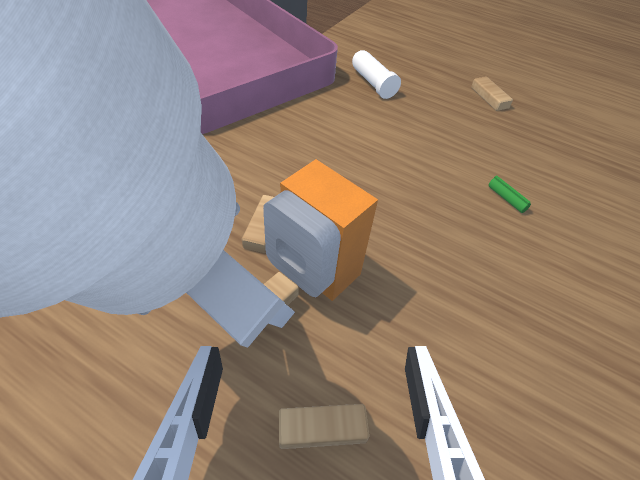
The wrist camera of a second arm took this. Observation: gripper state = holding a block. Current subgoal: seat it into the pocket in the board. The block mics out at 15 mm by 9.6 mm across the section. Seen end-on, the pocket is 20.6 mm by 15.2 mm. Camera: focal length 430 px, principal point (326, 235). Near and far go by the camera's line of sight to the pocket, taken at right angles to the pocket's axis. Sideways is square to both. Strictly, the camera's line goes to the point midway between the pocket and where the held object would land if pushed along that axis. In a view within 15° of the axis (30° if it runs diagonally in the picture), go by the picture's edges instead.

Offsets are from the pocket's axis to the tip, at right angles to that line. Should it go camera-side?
Yes.
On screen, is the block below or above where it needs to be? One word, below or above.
below
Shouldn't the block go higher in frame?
Yes
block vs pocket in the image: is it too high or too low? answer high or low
low
